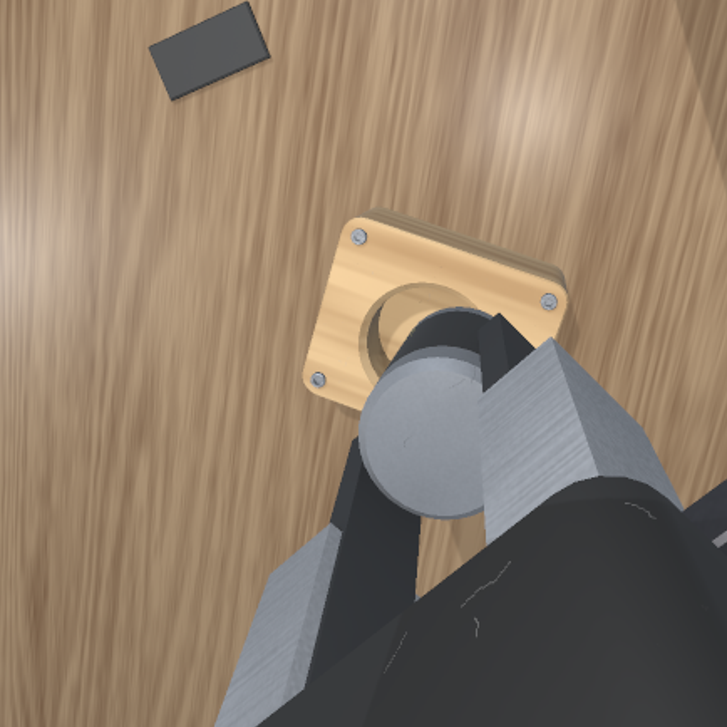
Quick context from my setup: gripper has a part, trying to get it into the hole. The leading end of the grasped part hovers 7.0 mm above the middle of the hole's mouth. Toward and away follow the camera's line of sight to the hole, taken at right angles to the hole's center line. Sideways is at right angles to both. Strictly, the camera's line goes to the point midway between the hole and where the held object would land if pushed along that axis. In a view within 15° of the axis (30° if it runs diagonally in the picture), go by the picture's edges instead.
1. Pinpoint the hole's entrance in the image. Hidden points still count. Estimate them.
(425, 349)

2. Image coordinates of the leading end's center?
(461, 365)

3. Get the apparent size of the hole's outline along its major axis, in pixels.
125 px

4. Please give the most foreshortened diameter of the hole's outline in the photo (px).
115 px

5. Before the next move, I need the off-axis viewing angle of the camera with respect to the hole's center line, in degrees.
24°

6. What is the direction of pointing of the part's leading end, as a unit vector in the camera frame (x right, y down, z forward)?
[0.11, -0.09, 0.99]

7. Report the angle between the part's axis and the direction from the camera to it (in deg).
19°

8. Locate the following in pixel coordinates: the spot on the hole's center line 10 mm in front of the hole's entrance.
(418, 363)

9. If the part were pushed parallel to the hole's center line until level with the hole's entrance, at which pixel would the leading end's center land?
(464, 355)

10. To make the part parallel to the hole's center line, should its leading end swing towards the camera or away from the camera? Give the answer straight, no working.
Towards
